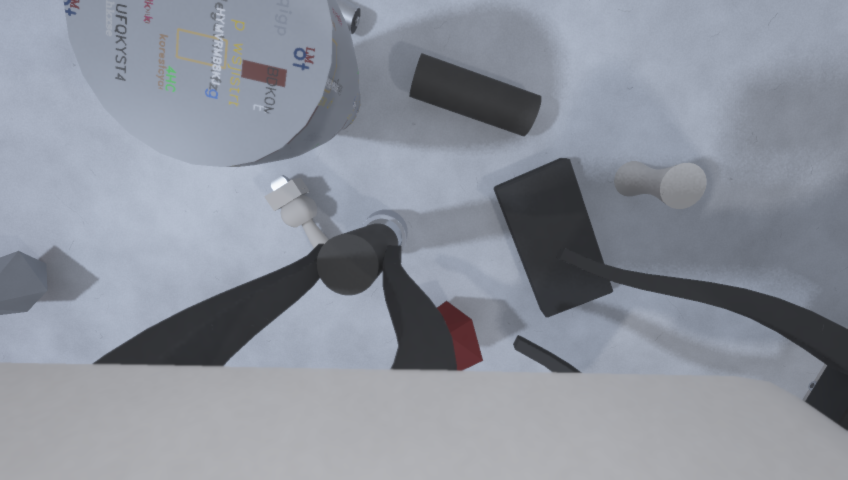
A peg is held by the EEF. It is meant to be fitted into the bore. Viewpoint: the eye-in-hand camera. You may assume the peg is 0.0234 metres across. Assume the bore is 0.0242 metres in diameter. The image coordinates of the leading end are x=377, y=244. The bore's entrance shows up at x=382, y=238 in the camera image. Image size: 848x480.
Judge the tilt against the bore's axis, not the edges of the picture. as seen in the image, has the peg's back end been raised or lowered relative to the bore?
it's been raised.
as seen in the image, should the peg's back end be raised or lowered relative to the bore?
it should be lowered.
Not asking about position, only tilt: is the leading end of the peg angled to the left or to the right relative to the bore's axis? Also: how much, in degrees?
right, 2 degrees
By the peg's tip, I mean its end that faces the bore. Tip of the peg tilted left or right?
Right
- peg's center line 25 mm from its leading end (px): x=369, y=249
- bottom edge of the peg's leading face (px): x=378, y=264
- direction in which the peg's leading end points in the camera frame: [0.04, -0.12, 0.99]
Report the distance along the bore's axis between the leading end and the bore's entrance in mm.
Hard to tell from nearly end-on: roughly 9 to 32 mm. A look from the side would settle it.
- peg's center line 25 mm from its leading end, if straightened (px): x=371, y=256
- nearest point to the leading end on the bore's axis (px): x=379, y=244
